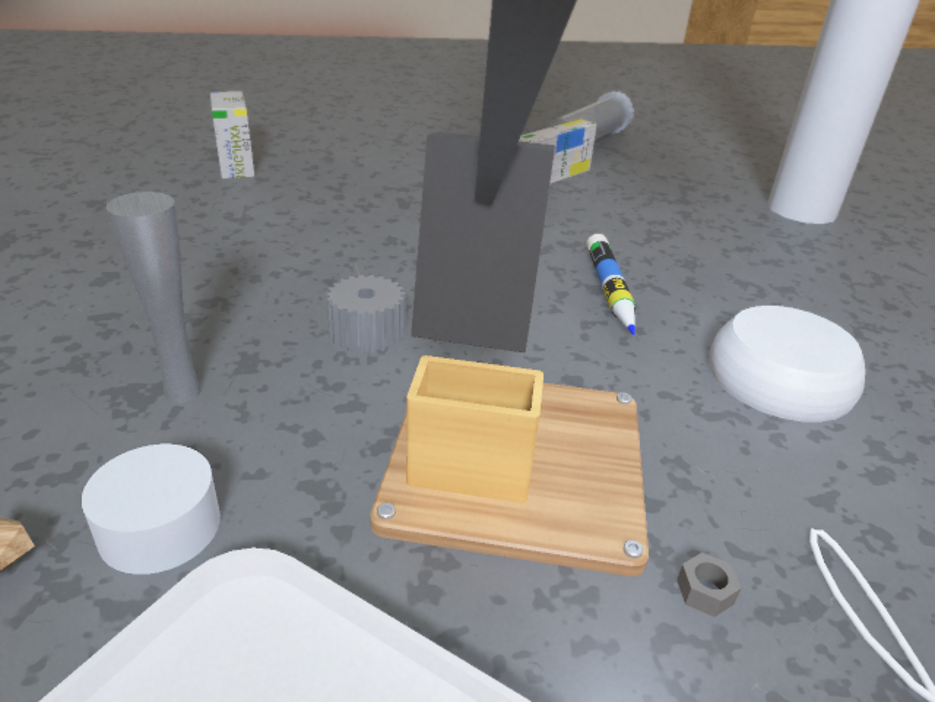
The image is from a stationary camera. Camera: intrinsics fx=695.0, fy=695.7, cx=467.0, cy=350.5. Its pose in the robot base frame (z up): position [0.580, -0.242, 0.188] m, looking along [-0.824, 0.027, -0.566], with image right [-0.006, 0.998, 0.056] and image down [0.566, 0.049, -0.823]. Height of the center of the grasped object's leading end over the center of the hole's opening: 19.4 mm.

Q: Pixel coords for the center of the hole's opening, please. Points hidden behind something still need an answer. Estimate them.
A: x=477, y=384
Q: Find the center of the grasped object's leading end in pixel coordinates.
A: x=471, y=335
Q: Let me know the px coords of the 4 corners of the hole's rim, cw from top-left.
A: x=428, y=360, x=535, y=375, x=531, y=411, x=416, y=395
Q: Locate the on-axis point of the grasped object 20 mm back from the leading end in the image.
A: x=478, y=275
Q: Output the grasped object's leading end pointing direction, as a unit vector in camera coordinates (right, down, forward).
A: [-0.10, 0.93, 0.35]
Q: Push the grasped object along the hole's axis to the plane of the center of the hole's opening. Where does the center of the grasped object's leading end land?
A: x=468, y=383
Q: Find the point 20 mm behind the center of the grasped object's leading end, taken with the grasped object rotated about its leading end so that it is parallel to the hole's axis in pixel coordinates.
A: x=475, y=280
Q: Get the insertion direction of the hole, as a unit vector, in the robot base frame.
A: [0.00, 0.00, -1.00]
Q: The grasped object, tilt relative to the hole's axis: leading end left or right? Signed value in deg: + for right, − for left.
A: -2.2
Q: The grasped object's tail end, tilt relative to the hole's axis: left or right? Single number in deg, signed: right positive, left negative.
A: 2.2
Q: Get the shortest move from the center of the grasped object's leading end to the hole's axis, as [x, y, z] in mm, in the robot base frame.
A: [0.4, 3.2, 0.0]
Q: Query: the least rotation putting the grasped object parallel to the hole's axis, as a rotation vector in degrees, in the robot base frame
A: [3, 14, 0]
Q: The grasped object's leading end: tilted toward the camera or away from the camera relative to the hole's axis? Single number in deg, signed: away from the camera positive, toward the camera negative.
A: -13.7
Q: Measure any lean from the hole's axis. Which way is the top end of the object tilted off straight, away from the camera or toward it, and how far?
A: Away from the camera, 13.7 degrees
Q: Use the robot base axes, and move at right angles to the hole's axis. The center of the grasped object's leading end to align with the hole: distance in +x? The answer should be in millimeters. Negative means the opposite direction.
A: 0
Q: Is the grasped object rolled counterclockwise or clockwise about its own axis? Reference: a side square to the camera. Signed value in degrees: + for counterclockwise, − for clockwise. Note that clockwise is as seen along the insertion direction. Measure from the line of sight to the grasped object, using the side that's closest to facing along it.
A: -5.1
